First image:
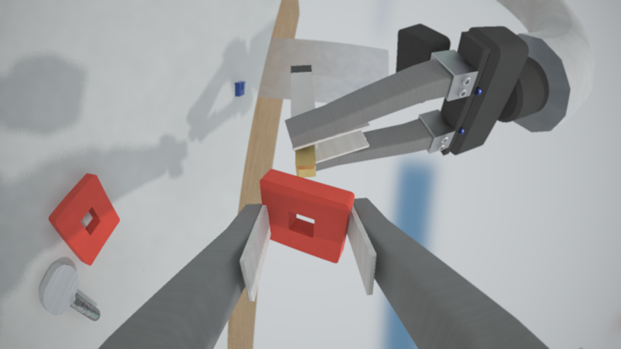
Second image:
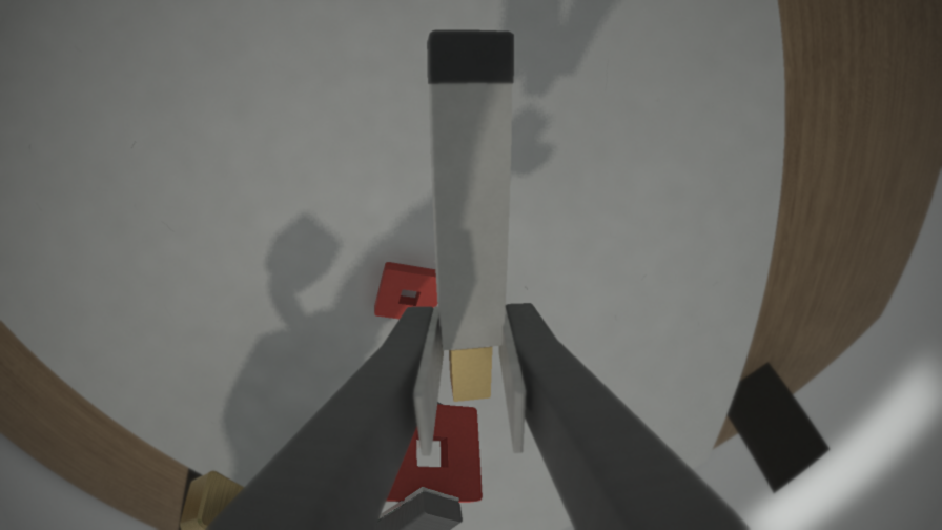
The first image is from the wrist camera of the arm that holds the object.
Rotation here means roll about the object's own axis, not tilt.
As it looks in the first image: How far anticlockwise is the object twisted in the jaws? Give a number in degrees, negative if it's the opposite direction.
-5.0
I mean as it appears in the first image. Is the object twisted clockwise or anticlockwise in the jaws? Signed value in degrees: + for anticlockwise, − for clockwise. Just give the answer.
-5.0
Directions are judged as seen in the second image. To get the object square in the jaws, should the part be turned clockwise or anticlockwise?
clockwise
